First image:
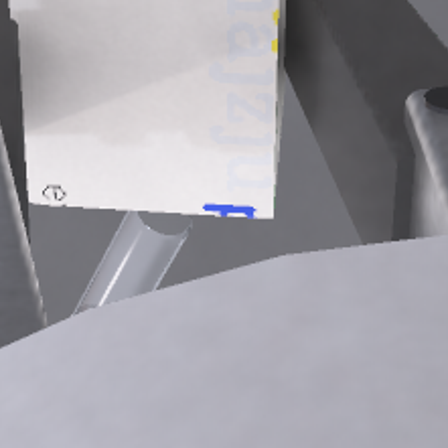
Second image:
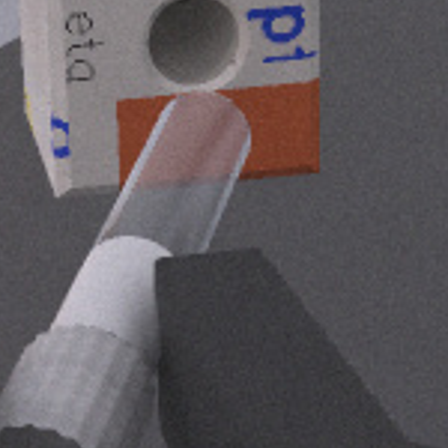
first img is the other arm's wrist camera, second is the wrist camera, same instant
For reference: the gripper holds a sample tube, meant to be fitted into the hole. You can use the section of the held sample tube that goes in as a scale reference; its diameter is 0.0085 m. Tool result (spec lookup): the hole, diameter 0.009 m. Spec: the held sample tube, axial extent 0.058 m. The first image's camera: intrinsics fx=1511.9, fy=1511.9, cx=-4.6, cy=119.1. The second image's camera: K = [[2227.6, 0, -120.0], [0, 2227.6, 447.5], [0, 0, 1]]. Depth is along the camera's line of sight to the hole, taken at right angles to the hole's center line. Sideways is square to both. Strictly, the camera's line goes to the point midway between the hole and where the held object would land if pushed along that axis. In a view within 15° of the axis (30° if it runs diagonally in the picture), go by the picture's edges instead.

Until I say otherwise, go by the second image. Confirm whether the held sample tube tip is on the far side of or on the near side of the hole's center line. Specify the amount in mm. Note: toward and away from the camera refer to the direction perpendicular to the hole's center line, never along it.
0 mm

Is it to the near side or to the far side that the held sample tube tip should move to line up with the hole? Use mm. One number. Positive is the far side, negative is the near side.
0

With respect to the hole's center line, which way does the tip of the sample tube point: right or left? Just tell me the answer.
Right

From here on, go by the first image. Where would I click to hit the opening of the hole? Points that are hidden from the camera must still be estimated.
(180, 93)

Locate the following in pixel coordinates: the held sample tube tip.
(163, 211)

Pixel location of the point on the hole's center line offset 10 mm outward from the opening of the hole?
(181, 157)

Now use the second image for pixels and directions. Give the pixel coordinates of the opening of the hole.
(195, 43)

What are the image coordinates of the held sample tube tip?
(206, 130)

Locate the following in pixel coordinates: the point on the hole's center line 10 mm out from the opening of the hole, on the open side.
(213, 71)

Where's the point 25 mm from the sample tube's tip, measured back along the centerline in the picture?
(143, 264)

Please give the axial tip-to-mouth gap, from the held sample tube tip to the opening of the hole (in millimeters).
21

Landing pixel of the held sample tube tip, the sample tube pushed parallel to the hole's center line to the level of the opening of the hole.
(168, 65)

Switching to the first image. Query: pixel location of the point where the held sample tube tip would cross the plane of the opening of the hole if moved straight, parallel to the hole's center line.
(159, 82)
